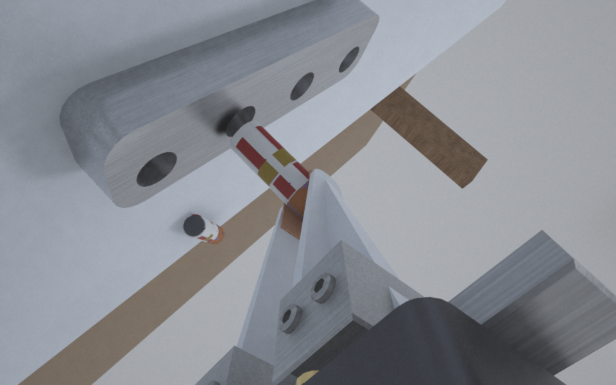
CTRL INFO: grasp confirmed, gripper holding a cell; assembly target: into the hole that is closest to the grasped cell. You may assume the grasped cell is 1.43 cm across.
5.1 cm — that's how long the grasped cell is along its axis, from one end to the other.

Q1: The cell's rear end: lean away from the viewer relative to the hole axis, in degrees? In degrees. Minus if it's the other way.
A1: +0.9

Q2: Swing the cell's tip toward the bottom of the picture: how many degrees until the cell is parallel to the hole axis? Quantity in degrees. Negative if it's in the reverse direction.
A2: +1.3

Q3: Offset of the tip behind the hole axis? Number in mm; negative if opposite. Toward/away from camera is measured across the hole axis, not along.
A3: +0.9

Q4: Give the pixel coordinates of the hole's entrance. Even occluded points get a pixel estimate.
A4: (240, 121)

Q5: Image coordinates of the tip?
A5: (243, 134)

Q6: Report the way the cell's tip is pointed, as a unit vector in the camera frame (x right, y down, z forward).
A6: [-0.70, -0.70, 0.14]

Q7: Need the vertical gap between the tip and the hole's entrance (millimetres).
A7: 3.8

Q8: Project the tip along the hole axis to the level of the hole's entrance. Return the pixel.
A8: (236, 127)
